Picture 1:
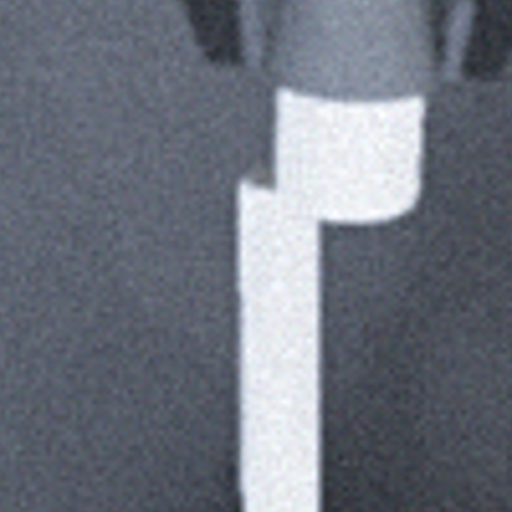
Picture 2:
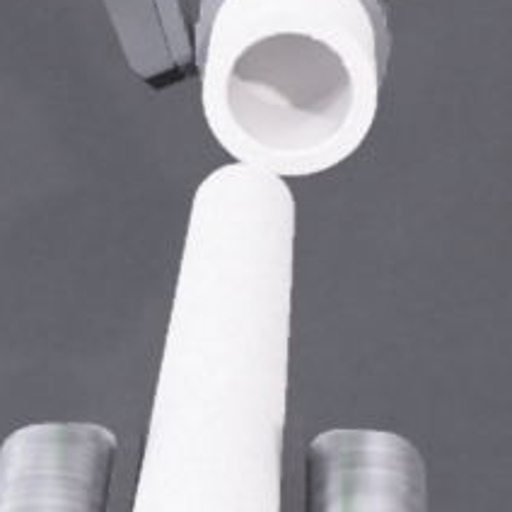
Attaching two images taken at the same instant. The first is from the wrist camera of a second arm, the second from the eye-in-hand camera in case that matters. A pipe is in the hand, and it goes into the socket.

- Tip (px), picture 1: (279, 179)
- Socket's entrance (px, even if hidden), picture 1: (345, 190)
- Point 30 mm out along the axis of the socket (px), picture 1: (333, 423)
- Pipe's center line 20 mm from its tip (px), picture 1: (280, 337)
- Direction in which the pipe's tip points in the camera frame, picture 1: [-0.01, -0.97, -0.22]
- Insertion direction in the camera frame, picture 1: [0.02, -0.95, -0.32]
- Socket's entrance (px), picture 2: (290, 94)
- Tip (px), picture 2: (243, 212)
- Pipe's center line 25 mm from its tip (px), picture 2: (233, 298)
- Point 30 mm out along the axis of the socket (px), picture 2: (282, 220)
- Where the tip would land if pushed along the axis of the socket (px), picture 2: (244, 201)
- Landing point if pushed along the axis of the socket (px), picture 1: (279, 158)
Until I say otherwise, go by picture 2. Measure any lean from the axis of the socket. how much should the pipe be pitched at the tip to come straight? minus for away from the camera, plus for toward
+6.1°
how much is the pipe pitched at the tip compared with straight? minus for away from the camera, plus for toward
-6.1°
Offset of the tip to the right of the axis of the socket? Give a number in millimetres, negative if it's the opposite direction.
-3.3
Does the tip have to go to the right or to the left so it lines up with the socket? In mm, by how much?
3.3 mm right
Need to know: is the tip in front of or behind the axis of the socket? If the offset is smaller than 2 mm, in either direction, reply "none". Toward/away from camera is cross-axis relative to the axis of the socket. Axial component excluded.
Behind
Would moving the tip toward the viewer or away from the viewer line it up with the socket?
Toward
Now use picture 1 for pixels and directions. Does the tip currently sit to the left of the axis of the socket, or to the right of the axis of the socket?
Left
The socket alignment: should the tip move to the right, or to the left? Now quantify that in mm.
7.6 mm right
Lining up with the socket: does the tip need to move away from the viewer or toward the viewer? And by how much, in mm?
8.2 mm toward
